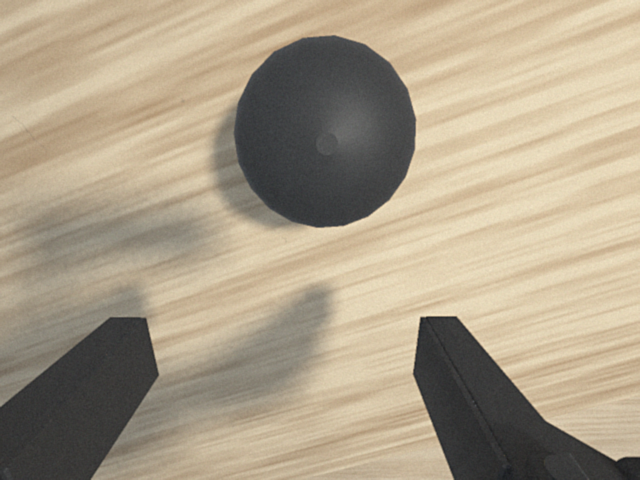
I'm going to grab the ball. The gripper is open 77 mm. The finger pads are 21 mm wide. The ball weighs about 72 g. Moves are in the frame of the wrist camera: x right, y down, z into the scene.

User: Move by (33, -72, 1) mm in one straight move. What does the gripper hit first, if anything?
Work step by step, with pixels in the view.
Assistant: Path of the gripper's tip: (284, 346) to (394, 104)
Height above the table: 69 mm to 44 mm
After 64 mm, a finger hits the ball at (241, 134).
Answer: The ball
